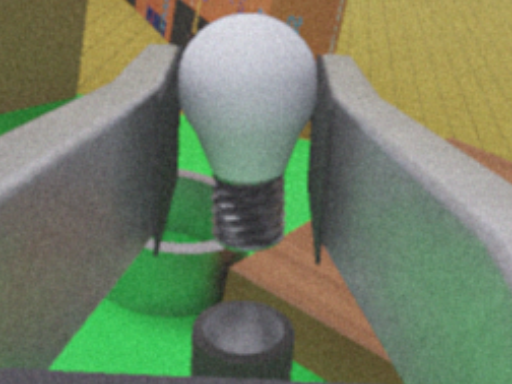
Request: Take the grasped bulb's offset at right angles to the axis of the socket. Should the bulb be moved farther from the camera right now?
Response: No
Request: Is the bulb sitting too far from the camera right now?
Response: Yes
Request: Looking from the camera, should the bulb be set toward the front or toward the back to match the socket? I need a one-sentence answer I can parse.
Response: It should be set toward the front.
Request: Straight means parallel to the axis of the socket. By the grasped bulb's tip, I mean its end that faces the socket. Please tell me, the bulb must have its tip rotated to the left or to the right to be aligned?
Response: To the left.
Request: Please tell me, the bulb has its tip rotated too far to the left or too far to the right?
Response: Too far to the right.
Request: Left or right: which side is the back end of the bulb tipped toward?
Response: Left
